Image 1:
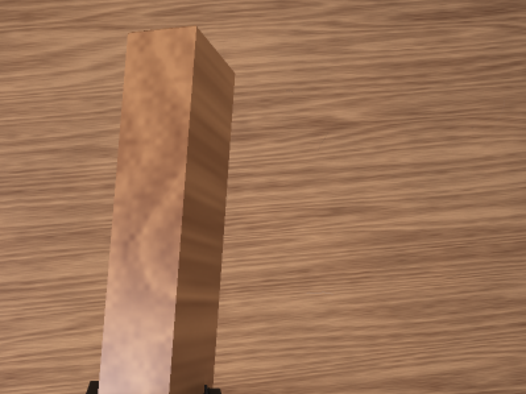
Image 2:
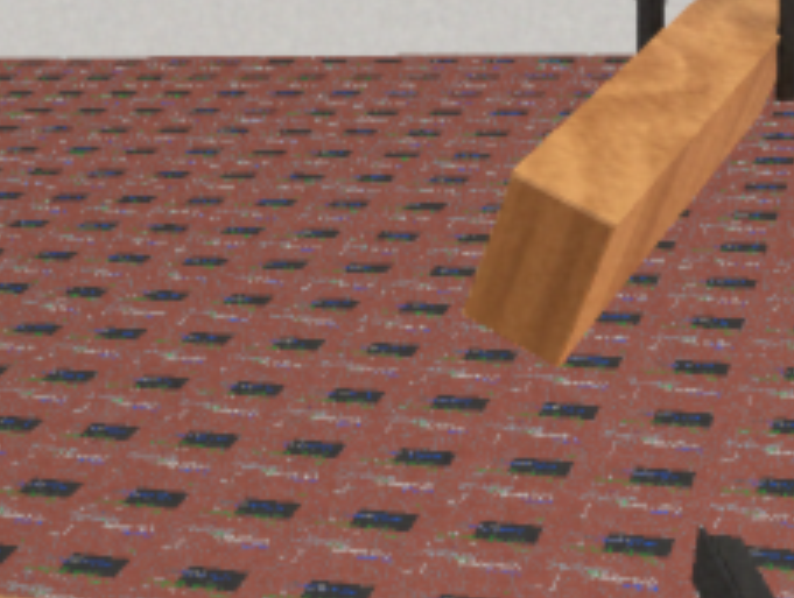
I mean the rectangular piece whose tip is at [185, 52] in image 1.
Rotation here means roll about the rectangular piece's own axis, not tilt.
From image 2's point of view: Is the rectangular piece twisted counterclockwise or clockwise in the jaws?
clockwise
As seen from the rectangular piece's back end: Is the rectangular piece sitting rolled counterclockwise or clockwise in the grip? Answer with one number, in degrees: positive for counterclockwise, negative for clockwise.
+25
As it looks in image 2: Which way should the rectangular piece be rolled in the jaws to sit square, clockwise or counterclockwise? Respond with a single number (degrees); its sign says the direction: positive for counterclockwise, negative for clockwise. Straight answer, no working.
+25
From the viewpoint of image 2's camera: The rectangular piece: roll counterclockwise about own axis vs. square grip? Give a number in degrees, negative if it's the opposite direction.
-25
